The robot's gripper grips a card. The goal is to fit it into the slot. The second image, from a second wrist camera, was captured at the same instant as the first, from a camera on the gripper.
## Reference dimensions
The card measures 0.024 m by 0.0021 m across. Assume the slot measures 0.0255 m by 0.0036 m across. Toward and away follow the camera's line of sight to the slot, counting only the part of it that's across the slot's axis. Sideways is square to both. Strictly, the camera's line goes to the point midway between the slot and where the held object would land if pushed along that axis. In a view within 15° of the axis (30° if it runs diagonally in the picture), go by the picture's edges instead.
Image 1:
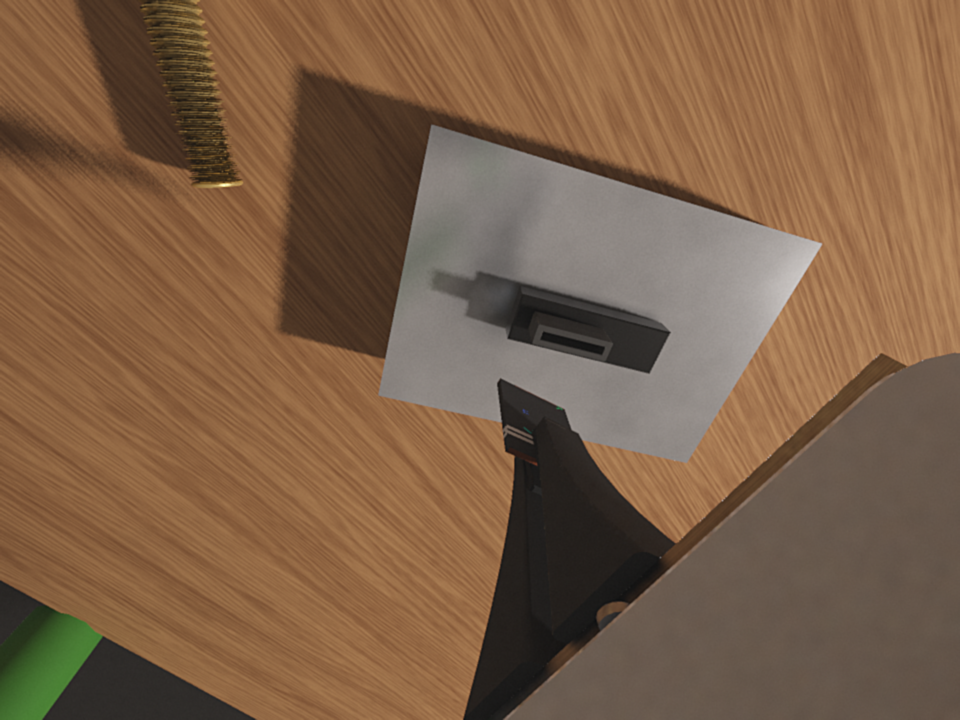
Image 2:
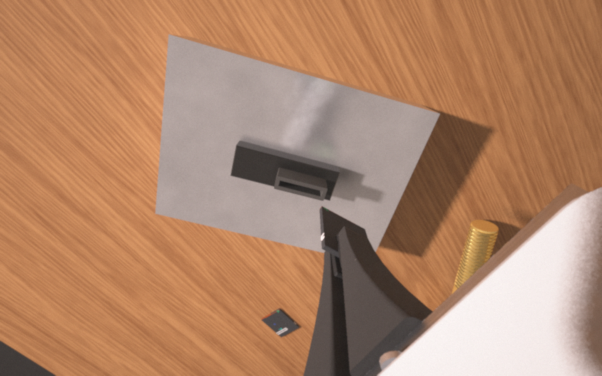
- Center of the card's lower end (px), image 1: [531, 396]
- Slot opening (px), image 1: [572, 343]
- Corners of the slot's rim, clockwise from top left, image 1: [543, 331], [605, 347], [601, 355], [539, 339]
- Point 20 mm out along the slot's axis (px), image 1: [584, 368]
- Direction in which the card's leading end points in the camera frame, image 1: [-0.03, -0.48, 0.88]
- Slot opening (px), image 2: [300, 188]
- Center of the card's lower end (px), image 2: [342, 219]
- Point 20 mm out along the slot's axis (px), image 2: [300, 205]
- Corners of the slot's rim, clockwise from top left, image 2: [280, 180], [322, 191], [320, 196], [278, 186]
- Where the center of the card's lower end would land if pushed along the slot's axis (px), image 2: [335, 187]
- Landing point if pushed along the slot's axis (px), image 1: [520, 346]
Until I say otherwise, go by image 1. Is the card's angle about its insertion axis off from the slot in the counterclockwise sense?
No.
